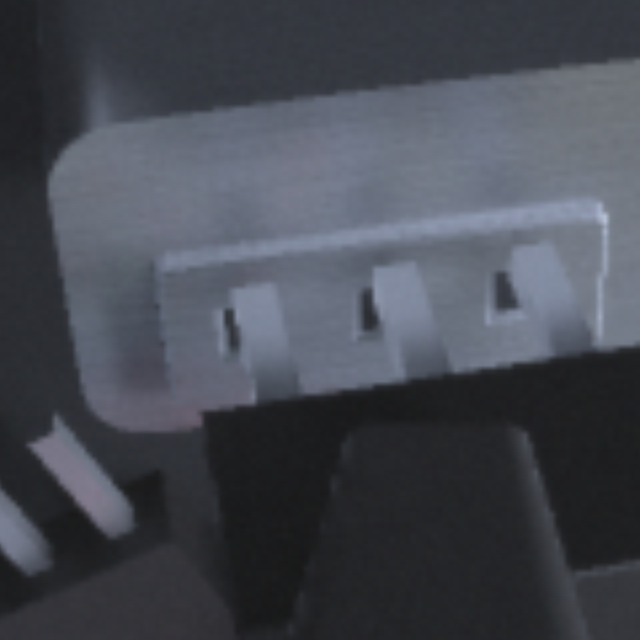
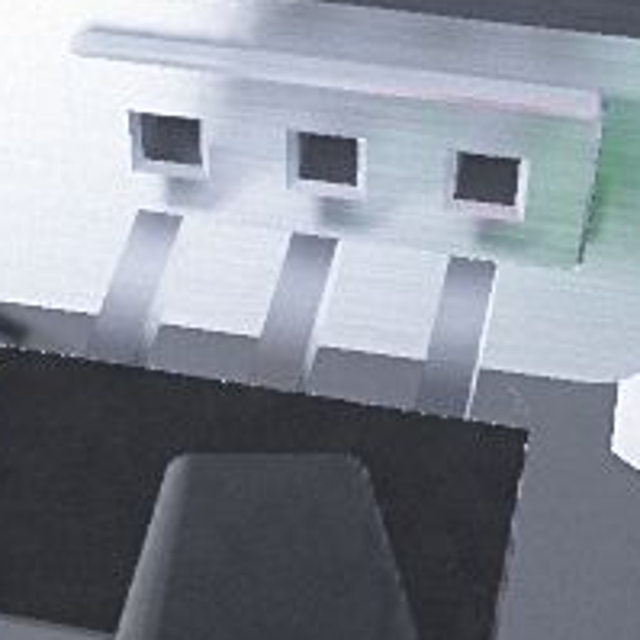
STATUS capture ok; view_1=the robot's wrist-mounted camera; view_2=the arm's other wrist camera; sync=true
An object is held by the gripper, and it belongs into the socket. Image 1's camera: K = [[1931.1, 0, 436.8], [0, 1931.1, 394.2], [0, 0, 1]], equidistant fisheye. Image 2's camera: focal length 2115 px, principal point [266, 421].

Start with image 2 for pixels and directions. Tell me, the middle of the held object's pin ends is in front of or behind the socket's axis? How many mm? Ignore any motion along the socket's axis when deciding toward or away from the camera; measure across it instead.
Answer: Behind, 6 mm
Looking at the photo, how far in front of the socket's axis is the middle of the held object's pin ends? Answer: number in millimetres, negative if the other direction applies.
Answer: -6
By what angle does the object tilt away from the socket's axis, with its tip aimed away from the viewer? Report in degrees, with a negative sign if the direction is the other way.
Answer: -1
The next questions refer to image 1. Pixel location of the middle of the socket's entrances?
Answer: [387, 312]
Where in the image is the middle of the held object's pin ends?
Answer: [394, 281]
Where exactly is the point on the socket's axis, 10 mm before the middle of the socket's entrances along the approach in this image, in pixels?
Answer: [408, 388]
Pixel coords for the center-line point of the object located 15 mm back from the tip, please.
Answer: [432, 397]
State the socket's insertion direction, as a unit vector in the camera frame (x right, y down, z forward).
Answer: [-0.20, -0.67, 0.71]
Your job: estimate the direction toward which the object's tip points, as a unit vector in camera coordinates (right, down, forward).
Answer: [-0.22, -0.65, 0.73]
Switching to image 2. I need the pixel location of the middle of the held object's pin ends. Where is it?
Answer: [315, 252]
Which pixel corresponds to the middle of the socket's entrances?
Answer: [325, 165]
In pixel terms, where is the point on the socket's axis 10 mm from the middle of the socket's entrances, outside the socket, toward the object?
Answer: [300, 256]
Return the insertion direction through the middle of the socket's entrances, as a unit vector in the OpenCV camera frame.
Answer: [0.20, -0.73, 0.65]
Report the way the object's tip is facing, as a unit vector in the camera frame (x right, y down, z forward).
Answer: [0.22, -0.74, 0.63]
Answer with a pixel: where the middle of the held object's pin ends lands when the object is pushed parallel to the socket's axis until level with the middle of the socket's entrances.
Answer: [322, 225]
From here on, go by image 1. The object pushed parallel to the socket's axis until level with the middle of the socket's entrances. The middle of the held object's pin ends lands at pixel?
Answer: [387, 259]
